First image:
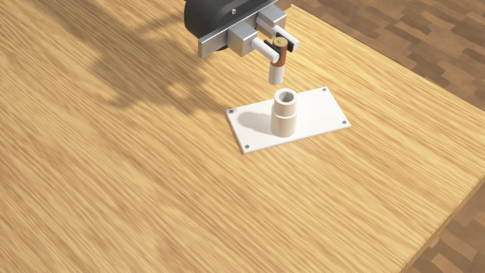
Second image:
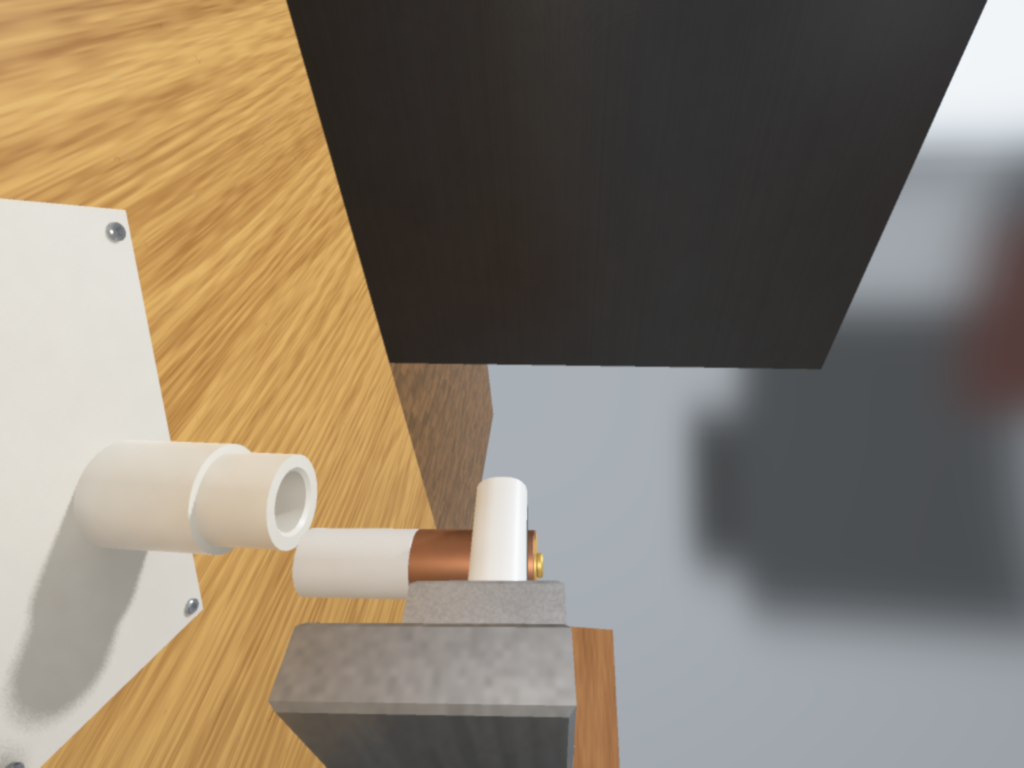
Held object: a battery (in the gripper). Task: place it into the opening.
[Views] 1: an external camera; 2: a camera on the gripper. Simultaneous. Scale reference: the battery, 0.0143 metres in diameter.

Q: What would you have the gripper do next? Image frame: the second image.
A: Swing the battery's tail end 2.6 degrees down in the image, pivoting on its tip. Shift the battery 13.2 mm up in the image and 8.9 mm away from the camera. Then slide it straight in.
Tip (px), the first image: (275, 80)
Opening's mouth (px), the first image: (285, 96)
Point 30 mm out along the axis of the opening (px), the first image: (288, 73)
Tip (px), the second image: (307, 562)
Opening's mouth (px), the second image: (294, 501)
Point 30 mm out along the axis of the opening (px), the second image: (412, 507)
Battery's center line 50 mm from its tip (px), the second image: (536, 565)
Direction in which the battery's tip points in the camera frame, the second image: [-0.99, 0.02, 0.10]
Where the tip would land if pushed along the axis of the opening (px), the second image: (263, 559)
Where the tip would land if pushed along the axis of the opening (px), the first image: (274, 88)
